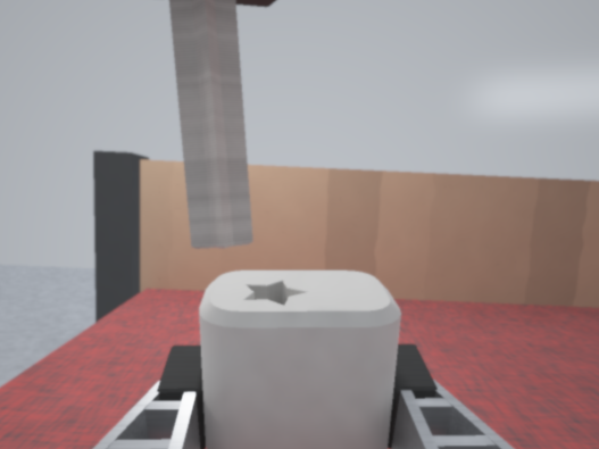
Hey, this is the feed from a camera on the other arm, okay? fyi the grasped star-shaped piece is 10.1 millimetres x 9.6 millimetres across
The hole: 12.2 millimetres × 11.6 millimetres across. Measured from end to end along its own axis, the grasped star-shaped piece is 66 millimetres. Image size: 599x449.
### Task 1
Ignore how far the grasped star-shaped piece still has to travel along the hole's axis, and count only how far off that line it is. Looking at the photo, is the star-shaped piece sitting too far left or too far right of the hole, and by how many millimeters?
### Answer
Too far left, 8.9 mm
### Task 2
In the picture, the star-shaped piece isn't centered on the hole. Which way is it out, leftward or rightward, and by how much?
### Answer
Leftward, 8.9 mm
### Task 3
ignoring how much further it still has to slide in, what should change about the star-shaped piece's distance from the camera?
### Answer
make it farther
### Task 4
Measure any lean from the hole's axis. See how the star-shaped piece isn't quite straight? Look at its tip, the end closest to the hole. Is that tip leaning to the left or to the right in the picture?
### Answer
Right
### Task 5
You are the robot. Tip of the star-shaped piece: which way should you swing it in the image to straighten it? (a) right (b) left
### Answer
b
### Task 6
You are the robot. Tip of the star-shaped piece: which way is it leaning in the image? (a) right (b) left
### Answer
a
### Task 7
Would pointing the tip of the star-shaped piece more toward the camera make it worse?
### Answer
Yes
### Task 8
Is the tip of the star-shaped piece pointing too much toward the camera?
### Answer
Yes
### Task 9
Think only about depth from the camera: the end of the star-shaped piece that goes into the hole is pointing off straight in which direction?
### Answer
Toward the camera
